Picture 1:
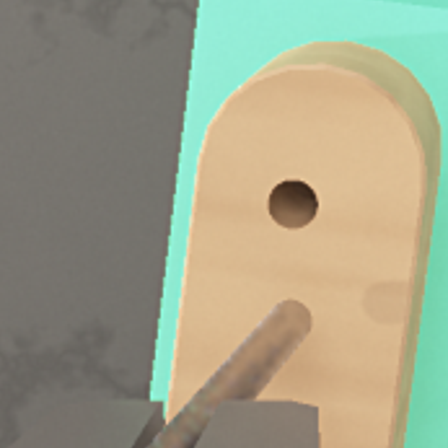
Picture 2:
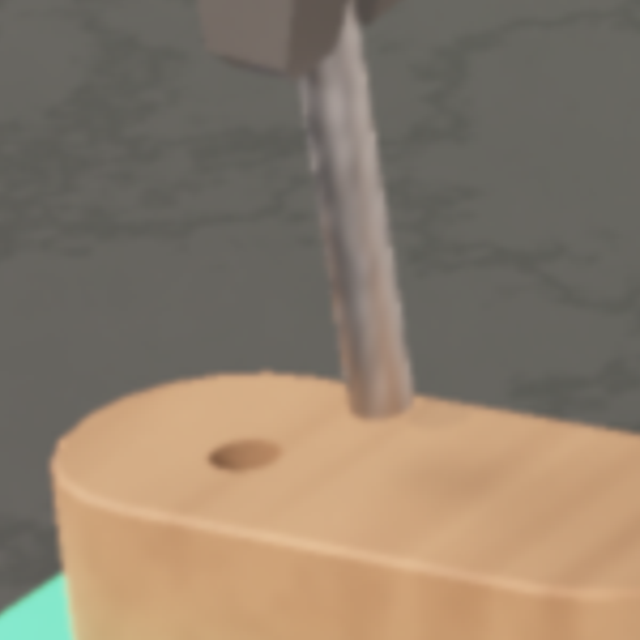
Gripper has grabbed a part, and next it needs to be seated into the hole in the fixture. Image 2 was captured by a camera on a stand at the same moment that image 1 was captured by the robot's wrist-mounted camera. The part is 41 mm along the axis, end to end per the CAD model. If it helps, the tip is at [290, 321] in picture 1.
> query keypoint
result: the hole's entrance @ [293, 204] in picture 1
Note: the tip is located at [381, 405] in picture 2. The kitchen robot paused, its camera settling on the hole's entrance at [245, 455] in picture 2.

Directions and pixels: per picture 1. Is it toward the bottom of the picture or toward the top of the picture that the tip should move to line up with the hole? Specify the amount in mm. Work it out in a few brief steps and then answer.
Tip at [290, 321], hole at [293, 204]
Gap along the axis ≈ 4.2 mm
Pushed straight in, it lands at [299, 306]
Its miss has a component of 102.2 px toward the bottom of the picture
Scale that way ≈ 10.47 px/mm
Offset = 102.2 / 10.47 = 9.8 mm
So: 9.8 mm up
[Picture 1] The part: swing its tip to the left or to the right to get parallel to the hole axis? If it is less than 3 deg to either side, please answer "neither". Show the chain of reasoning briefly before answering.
Tip at [290, 321]
20 mm back along its center line: [223, 399]
If it were straight, that would be at [240, 402]
The difference has a component of 17.5 px to the left
At about 12.27 px/mm, that's 17.5 / 12.27 = 1.4 mm
Its back end leans asin(1.4 / 20) = 4° that way, so its tip points to the right
So: Left
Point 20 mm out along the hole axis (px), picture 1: [244, 268]
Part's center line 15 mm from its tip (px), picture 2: [348, 186]
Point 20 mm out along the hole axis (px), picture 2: [212, 158]
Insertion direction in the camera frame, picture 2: [0.10, 0.95, 0.31]
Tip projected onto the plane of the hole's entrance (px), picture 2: [388, 467]
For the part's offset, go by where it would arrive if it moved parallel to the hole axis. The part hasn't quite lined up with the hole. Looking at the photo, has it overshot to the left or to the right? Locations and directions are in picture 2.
It has overshot to the right.
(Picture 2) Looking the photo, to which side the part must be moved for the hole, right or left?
Left
